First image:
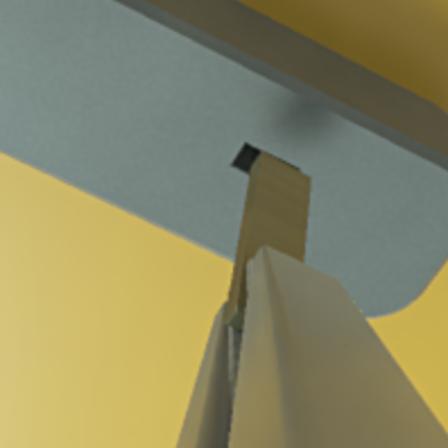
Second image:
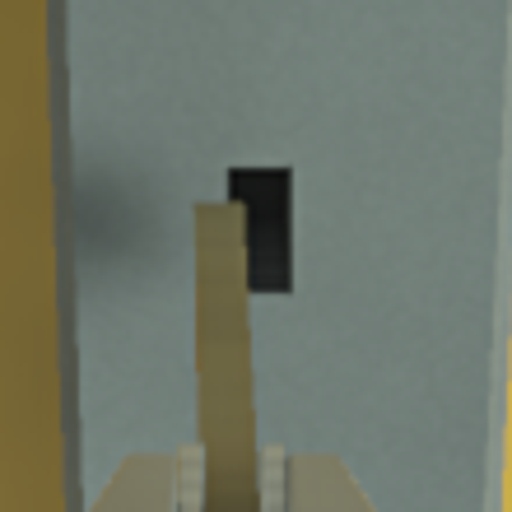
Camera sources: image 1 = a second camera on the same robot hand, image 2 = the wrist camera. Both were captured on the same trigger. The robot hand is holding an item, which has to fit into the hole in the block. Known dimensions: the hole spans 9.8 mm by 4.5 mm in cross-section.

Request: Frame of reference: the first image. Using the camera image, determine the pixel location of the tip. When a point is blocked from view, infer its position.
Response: (281, 171)
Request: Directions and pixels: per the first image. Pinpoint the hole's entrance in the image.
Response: (266, 167)
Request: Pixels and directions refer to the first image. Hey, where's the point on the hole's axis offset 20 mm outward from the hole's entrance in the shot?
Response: (269, 235)
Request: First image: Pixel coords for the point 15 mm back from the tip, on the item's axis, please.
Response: (275, 218)
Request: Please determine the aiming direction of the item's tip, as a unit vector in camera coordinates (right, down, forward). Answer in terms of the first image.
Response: [0.11, -0.47, 0.88]
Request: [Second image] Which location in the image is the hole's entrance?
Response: (258, 231)
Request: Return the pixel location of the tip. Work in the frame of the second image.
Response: (218, 252)
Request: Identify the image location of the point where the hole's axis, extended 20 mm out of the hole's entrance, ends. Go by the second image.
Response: (266, 363)
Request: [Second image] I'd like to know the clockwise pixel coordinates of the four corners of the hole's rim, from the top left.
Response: (226, 168), (291, 167), (290, 293), (227, 294)
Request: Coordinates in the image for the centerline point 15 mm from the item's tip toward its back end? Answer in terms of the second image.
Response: (223, 373)
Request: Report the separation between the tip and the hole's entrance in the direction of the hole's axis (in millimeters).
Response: 5.0
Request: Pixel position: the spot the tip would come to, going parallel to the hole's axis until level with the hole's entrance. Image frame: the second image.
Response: (217, 221)
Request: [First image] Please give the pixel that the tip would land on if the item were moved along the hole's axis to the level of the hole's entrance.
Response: (280, 155)
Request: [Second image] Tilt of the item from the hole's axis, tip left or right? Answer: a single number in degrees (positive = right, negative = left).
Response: -0.3
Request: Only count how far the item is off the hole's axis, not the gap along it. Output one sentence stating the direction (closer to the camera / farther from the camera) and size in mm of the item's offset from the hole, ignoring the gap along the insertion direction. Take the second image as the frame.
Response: The item is 0.9 mm closer to the camera.
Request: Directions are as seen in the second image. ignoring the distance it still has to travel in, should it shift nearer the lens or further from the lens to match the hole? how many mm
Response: further from the lens, 0.9 mm
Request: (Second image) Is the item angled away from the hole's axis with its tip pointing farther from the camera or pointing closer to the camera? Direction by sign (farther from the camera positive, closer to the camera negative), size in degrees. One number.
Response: -6.0
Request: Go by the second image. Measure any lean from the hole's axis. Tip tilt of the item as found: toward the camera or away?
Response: As found, the tip is tilted 6.0° toward the camera.
